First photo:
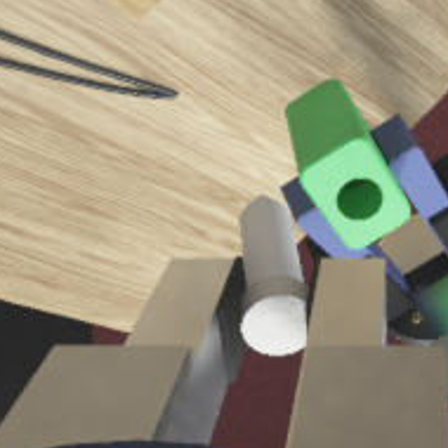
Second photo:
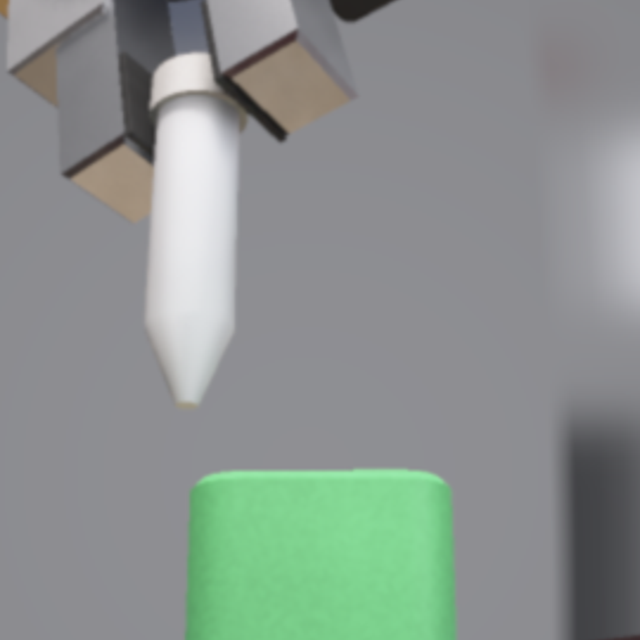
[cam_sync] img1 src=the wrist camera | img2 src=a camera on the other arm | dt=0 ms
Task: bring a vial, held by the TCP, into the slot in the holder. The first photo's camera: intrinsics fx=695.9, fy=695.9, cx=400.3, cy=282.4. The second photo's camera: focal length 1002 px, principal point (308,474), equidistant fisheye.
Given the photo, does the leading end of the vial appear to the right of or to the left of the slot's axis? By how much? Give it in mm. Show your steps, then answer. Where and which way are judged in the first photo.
Tip at (262,199), slot at (359,199)
Gap along the axis ≈ 24.2 mm
Pushed straight in, it lands at (259,166)
Its miss has a component of 89.8 px left
Scale that way ≈ 3.17 px/mm
Offset = 89.8 / 3.17 = 28.3 mm
So: Left, 28.3 mm
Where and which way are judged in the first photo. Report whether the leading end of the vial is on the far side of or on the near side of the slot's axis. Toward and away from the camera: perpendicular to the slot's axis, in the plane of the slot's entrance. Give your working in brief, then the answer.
The first photo: tip at (262,199), slot at (359,199)
The second photo: tip at (186,405), slot at (323,515)
Let g be the gap along the axis, d the offset away from the first photo's camera, and s the offset to the right in the first photo
s ≈ -28.3 mm
In the first photo it looks -9.2 mm out along the axis: 0.45 g + 0.88 d + 0.12 s = -9.2
In the second photo it looks 15.8 mm out along the axis: 0.96 g + 0.25 d + 0.1 s = 15.8
Solving: g = 24.4 mm, d = -19.1 mm
So: Near side
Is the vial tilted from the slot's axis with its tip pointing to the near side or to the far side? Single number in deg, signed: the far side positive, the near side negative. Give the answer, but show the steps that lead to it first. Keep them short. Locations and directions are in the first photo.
If it were straight, the vial would be seen about 25° from end-on
It's seen about 28° from end-on
Its back end leans 28 - 25 = 3° to the far side, so its tip points to the near side
So: -3
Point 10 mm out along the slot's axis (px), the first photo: (364,213)
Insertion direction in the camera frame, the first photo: [-0.21, -0.53, 0.83]
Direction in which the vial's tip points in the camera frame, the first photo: [-0.22, -0.57, 0.79]
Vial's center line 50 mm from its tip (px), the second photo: (198,117)
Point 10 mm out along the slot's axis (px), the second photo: (323,429)
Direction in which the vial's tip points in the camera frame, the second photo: [0.01, 0.97, -0.26]
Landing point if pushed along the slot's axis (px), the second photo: (179,570)
